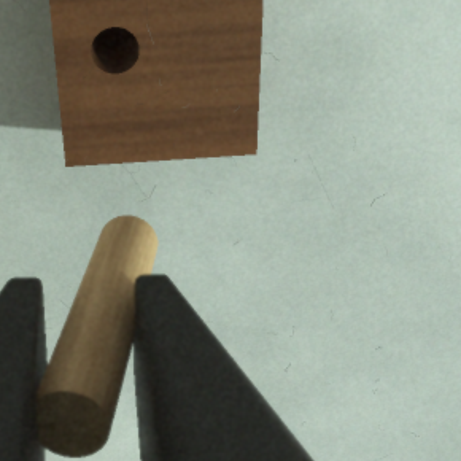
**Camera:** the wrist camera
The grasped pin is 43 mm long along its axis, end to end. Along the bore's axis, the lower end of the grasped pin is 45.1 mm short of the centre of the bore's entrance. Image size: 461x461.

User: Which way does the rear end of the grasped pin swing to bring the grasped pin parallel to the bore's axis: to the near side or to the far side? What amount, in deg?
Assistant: 7 degrees to the far side
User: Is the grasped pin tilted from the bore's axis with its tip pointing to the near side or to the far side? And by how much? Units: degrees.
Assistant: 7 degrees to the far side
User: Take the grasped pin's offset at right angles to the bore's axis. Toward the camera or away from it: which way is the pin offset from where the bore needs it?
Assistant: Away
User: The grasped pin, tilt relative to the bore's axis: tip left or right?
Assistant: Right
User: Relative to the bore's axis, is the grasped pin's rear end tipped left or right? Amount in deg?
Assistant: 11 degrees left
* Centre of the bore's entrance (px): (115, 50)
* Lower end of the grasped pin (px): (128, 242)
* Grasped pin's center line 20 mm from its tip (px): (106, 311)
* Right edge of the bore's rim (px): (139, 48)
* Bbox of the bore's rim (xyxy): [91, 27, 139, 73]
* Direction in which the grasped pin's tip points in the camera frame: [0.14, -0.46, 0.88]
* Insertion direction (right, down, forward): [-0.06, -0.55, 0.83]
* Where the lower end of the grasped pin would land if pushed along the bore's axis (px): (116, 116)
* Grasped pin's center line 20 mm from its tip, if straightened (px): (137, 325)
